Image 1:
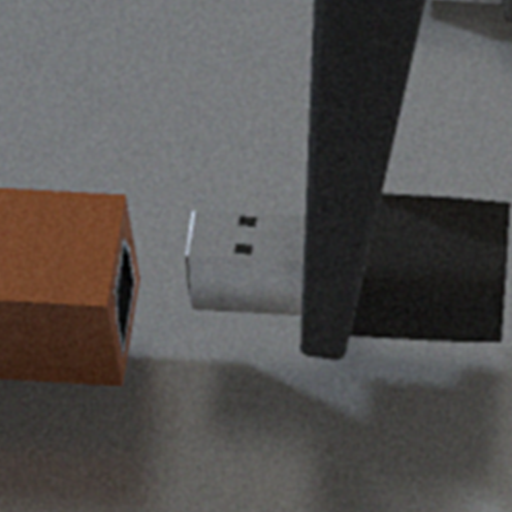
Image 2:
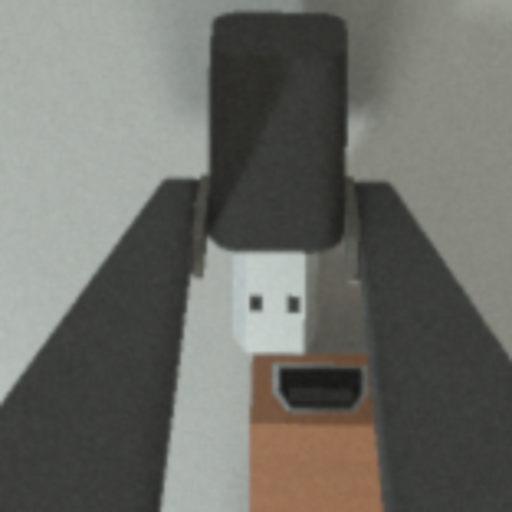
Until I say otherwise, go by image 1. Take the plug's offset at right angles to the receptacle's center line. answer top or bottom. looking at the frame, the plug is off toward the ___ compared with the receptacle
top
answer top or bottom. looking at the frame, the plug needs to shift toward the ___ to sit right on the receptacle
bottom
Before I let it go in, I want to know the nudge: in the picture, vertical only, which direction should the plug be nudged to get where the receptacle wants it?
Down
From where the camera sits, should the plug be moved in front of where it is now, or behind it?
in front
